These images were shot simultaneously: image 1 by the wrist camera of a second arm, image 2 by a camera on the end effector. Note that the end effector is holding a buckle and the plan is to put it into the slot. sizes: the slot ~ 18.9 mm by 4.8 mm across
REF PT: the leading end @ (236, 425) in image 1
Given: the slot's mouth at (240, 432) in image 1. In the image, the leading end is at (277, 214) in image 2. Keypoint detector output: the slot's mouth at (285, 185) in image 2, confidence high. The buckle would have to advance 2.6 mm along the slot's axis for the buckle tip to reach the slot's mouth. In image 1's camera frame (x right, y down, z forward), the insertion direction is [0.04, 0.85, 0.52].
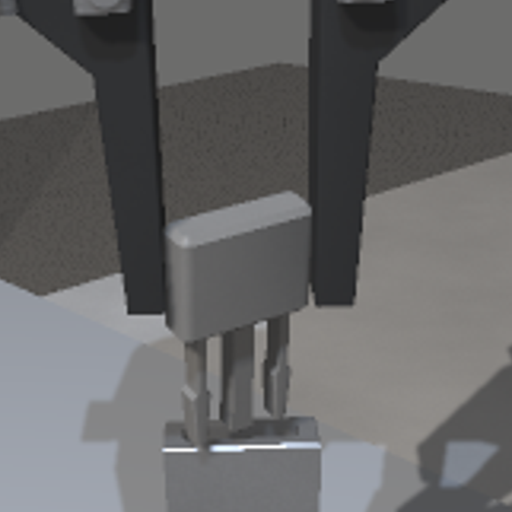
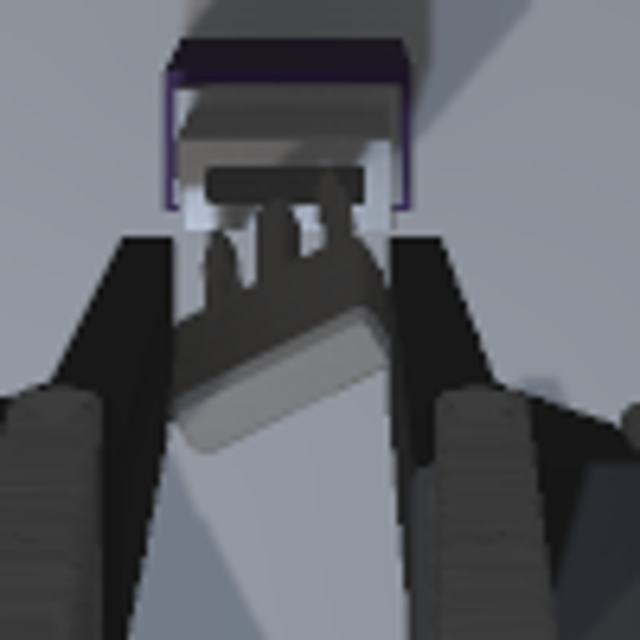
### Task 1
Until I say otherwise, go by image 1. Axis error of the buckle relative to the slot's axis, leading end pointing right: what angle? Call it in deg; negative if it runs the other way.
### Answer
-2
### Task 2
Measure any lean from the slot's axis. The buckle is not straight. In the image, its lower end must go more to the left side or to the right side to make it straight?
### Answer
right
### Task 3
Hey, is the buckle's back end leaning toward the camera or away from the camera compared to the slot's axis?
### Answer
Toward
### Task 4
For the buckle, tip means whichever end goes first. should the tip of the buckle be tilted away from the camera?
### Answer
no
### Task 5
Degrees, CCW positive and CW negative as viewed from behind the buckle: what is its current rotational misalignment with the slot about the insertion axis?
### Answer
29°
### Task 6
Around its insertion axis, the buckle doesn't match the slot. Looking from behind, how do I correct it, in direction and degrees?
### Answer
Clockwise by 29°
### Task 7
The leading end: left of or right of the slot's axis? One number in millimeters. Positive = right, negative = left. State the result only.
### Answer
-0.7
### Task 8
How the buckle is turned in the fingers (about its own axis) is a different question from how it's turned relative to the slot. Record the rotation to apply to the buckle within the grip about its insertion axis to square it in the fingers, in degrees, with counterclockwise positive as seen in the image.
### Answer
-28°
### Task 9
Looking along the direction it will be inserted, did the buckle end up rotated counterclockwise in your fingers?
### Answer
Yes
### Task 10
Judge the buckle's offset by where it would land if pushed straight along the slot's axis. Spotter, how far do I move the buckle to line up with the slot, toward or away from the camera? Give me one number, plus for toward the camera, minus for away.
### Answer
-2.8 mm
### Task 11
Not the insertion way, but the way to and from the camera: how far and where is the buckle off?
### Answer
2.8 mm too close to the camera
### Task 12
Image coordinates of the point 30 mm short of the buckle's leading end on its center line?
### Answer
(239, 254)
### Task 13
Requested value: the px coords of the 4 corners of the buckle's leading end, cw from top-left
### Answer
(185, 433), (272, 404), (285, 416), (197, 446)
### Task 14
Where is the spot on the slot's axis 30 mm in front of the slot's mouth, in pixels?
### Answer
(236, 250)
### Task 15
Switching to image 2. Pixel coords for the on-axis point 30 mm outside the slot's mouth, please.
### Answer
(279, 259)
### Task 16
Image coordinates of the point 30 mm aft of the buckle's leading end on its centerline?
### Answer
(281, 352)
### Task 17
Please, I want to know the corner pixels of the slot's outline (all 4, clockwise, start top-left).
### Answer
(204, 165), (366, 165), (366, 205), (204, 205)
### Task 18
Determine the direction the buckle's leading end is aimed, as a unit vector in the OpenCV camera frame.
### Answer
[-0.04, -0.29, 0.96]
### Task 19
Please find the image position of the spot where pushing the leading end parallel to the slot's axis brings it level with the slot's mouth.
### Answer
(278, 209)
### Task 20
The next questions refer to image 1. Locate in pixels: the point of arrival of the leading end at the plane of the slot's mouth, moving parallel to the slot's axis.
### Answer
(236, 439)
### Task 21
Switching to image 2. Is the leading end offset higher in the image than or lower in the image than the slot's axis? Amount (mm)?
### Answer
Lower, 2.8 mm
